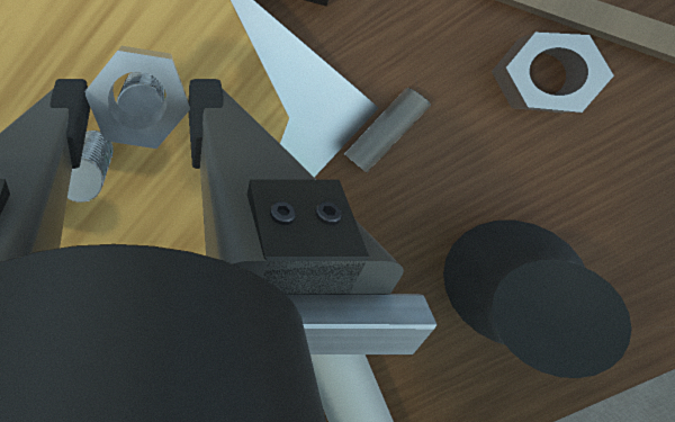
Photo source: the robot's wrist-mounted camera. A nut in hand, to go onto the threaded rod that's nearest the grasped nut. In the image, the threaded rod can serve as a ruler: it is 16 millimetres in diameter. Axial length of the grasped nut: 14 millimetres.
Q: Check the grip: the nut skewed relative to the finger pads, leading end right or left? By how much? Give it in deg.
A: 0°
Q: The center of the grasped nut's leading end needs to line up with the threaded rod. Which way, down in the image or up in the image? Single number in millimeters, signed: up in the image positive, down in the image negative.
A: -6.5
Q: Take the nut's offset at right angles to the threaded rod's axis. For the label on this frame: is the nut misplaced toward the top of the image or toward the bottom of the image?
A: Top
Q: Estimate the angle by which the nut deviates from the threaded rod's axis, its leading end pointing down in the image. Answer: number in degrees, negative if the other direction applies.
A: 0
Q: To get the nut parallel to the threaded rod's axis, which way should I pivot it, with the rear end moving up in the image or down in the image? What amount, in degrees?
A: 0°
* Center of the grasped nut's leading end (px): [139, 91]
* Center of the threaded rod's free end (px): [139, 107]
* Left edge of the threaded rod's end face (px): [117, 107]
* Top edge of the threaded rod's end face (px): [139, 85]
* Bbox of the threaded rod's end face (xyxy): [117, 85, 162, 129]
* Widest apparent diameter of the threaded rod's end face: 46 px
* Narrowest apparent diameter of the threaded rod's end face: 44 px
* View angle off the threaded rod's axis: 14°
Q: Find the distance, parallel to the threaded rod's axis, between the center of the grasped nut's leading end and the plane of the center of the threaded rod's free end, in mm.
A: Unclear when looking along the axis: roughly 2 to 18 mm. A look from the side would settle it.
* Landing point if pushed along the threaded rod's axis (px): [140, 87]
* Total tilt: 0°
